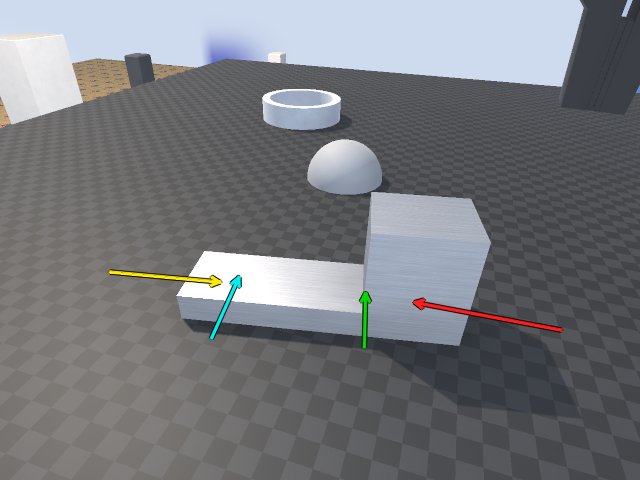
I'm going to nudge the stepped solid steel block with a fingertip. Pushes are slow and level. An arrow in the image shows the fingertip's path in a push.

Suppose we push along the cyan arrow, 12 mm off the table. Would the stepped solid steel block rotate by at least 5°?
Yes
